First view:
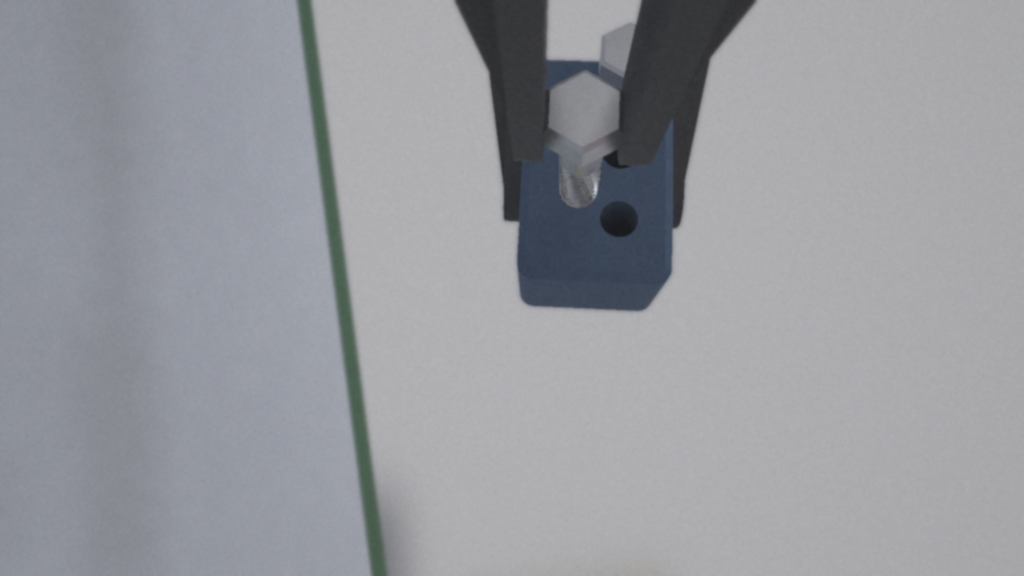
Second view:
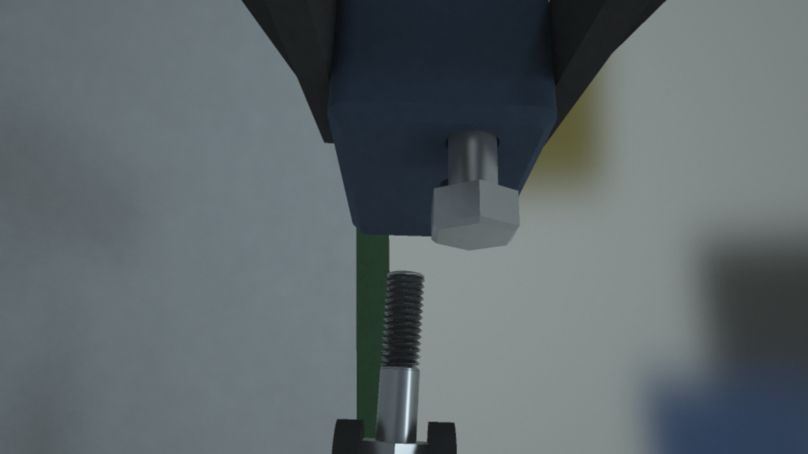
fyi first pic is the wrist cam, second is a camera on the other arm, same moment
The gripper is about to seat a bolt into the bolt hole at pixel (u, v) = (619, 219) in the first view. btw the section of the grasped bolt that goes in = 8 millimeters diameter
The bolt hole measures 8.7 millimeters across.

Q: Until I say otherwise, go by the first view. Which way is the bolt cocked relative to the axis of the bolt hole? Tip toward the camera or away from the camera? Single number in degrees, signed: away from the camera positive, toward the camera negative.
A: 3

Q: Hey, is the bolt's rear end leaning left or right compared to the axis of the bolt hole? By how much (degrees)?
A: left, 1°

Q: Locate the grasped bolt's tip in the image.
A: [578, 190]

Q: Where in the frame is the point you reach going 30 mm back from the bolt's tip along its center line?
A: [582, 131]

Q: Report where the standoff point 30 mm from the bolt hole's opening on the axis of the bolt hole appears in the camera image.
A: [637, 164]

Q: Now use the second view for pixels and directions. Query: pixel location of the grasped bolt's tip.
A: [406, 274]

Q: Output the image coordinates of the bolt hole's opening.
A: [453, 218]

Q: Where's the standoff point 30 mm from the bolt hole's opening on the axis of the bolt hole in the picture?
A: [454, 360]

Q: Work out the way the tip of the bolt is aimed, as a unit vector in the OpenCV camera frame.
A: [0.06, -0.95, 0.30]

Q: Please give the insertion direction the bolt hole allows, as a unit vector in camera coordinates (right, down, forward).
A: [0.03, -0.94, 0.35]

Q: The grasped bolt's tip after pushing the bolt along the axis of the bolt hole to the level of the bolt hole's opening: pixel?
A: [407, 214]

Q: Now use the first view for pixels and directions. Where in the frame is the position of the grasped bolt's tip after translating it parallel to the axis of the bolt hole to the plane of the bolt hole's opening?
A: [575, 212]

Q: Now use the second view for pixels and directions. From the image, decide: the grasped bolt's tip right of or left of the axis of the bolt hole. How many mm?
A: left, 9.9 mm

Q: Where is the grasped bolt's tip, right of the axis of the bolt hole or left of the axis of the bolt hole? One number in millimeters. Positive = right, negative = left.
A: -9.9

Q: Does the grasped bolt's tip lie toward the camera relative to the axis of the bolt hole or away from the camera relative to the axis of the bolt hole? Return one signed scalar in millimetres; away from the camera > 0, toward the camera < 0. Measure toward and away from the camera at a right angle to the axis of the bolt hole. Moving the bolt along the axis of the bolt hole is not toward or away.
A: -1.6

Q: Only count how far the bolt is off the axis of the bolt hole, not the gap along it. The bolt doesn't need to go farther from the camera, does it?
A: Yes, it does.
